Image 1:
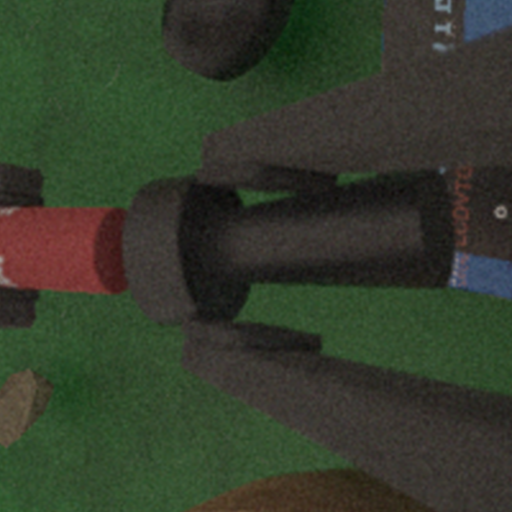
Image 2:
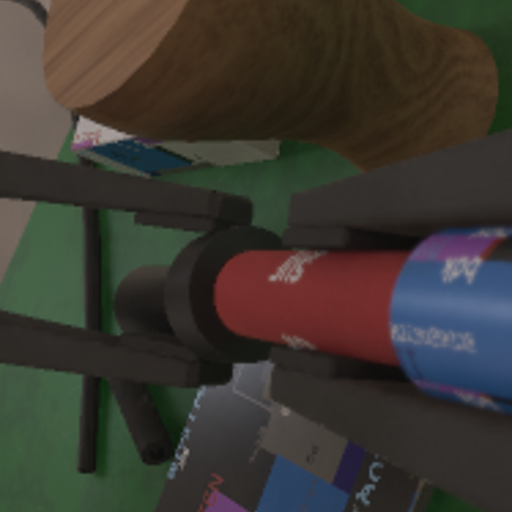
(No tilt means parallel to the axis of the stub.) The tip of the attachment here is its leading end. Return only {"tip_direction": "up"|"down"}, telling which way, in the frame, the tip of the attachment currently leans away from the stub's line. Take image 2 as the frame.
{"tip_direction": "up"}

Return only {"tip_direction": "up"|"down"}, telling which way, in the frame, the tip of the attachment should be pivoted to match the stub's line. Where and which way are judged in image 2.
{"tip_direction": "down"}

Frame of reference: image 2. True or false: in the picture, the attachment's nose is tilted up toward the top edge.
True

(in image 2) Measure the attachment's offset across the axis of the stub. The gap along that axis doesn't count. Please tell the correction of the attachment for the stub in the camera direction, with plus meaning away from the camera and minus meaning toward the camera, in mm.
-2.4 mm

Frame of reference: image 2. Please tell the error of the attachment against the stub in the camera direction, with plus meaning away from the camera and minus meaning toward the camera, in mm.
+2.4 mm

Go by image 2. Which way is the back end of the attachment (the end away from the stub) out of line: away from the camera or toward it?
Toward it

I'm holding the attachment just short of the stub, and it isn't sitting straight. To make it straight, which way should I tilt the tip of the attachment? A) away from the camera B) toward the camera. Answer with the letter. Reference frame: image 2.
B

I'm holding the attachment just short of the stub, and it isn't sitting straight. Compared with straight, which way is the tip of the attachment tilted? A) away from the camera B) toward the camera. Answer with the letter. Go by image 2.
A
